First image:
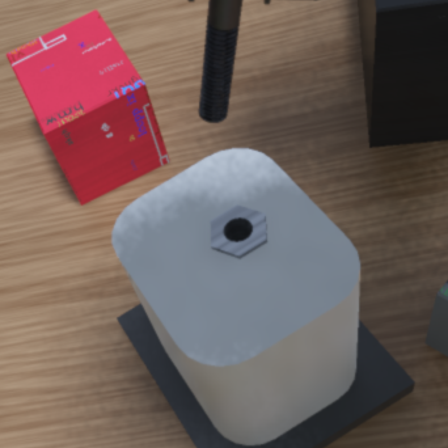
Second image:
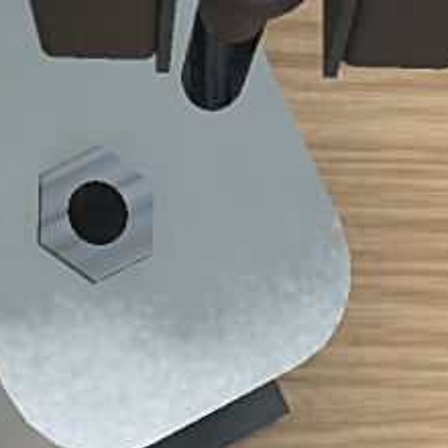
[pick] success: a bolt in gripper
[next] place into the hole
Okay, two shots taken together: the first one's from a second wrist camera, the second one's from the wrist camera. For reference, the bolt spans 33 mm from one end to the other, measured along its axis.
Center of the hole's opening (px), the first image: (238, 229)
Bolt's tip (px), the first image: (212, 114)
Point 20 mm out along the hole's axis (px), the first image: (223, 166)
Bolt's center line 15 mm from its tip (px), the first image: (222, 32)
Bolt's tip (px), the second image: (212, 79)
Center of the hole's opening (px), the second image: (97, 213)
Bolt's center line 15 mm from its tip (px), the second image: (231, 14)
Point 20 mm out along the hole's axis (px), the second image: (158, 151)
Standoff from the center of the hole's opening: 34.2 mm
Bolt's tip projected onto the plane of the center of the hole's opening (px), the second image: (96, 200)
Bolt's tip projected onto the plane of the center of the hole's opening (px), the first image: (239, 234)
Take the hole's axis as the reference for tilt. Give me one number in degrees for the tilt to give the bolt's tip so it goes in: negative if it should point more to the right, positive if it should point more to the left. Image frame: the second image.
+15°
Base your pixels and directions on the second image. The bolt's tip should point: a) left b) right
a
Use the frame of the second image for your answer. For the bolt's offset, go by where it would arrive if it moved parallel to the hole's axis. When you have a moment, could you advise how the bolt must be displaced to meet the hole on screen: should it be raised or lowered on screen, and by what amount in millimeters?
Lowered, 1.2 mm
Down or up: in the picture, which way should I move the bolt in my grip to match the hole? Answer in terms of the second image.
down
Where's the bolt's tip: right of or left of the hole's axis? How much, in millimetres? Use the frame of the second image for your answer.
Left, 0.2 mm
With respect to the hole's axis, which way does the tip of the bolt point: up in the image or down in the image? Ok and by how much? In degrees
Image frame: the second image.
Up, 4 deg
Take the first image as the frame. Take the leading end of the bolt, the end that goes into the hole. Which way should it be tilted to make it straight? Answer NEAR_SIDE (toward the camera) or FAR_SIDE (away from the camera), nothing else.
FAR_SIDE
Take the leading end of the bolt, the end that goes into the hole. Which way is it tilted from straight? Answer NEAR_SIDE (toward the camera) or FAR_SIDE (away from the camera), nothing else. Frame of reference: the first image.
NEAR_SIDE
